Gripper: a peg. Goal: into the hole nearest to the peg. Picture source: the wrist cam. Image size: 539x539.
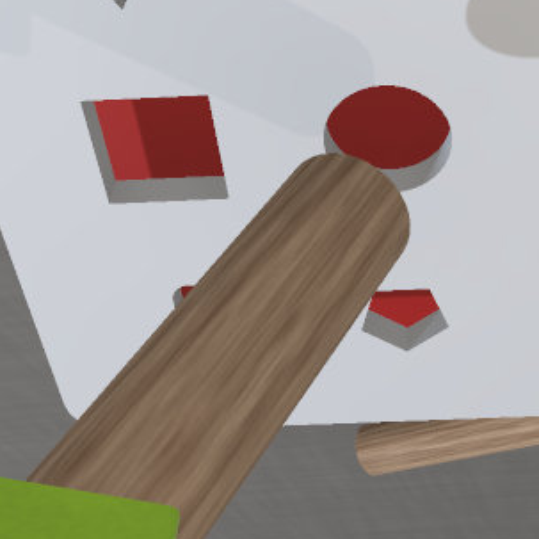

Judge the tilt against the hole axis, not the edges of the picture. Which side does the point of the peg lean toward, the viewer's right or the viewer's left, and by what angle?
The viewer's right, 21°

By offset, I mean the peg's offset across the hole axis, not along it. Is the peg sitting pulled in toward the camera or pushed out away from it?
Pulled in toward the camera, 3.7 mm.

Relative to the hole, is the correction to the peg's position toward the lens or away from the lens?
Away from the lens

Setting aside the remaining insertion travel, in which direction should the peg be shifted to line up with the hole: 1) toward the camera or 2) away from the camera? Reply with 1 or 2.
2

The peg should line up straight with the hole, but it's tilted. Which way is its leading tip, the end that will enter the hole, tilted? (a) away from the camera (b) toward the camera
a

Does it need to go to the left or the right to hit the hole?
right

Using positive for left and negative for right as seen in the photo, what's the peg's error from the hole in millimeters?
+4.6 mm

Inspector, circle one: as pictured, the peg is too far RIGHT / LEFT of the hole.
Left
